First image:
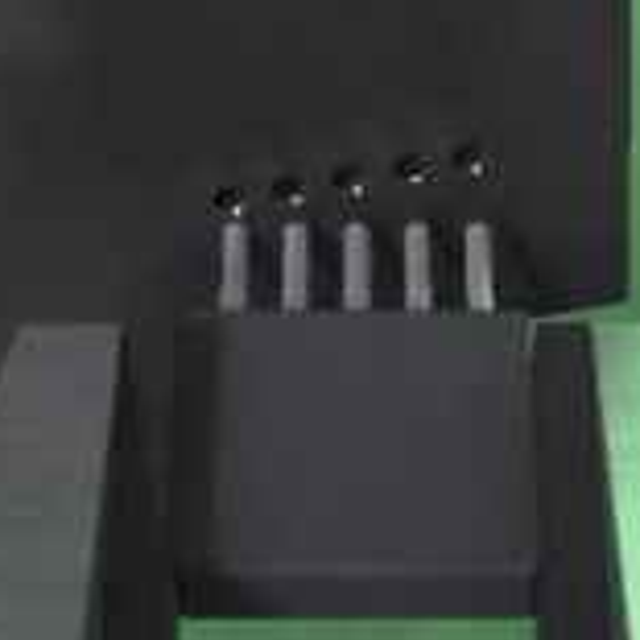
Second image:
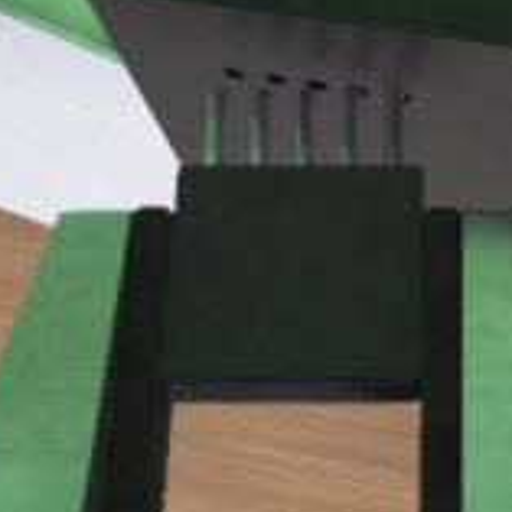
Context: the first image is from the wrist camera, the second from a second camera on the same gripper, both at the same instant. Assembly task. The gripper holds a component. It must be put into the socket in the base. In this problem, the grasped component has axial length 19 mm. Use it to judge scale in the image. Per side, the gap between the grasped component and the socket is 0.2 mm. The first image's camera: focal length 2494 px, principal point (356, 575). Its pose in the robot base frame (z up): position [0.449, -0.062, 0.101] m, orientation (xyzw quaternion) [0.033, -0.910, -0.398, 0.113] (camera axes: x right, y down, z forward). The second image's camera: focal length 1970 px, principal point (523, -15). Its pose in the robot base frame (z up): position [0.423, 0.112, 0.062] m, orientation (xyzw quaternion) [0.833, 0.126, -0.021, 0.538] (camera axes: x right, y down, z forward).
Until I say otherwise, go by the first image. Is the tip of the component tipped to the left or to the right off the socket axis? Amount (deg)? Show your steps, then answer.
Tip at (356, 231)
10 mm back along its center line: (356, 419)
If it were straight, that would be at (402, 393)
The difference has a component of 50.8 px to the left
At about 25.26 px/mm, that's 50.8 / 25.26 = 2.0 mm
Its rear end leans asin(2.0 / 10) = 12° that way, so its tip points to the right
=> Right, 12°
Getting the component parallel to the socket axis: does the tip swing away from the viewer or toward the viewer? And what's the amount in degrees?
Away, 6°
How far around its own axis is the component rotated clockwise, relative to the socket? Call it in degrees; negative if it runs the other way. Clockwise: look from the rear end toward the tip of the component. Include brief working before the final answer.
Across its tip, its midline runs from (224, 231) to (489, 231)
Matched to the socket, that would run from (225, 237) to (489, 225)
So it's rolled about 4° clockwise
=> 4
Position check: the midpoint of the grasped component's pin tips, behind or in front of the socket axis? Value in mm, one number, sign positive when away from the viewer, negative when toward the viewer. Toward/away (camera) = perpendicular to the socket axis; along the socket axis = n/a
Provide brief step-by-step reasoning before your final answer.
The first image: tip at (356, 231), socket at (349, 179)
The second image: tip at (307, 91), socket at (315, 85)
Let g be the gap along the axis, d the offset away from the first image's camera, and s the offset to the right in the first image
s ≈ -0.3 mm
In the first image it looks 2.1 mm out along the axis: 0.64 g + 0.77 d = 2.1
In the second image it looks 0.5 mm out along the axis: 0.93 g - 0.33 d + 0.12 s = 0.5
Solving: g = 1.2 mm, d = 1.7 mm
=> 1.7
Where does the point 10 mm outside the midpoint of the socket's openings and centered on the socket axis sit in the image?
(394, 340)
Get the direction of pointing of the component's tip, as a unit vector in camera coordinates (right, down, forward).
[0.00, -0.83, 0.56]
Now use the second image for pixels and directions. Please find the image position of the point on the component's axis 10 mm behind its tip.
(299, 247)
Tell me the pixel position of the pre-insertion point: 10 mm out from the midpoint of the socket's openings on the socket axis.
(278, 244)
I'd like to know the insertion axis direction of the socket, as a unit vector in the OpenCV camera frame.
[0.17, -0.89, 0.42]
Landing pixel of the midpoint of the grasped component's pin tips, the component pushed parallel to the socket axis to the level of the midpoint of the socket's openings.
(311, 73)
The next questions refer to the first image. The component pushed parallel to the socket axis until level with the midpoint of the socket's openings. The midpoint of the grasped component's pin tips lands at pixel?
(351, 213)
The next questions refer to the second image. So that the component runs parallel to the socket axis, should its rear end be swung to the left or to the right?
Left
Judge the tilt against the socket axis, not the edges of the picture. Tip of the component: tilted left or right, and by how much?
Left by 9°
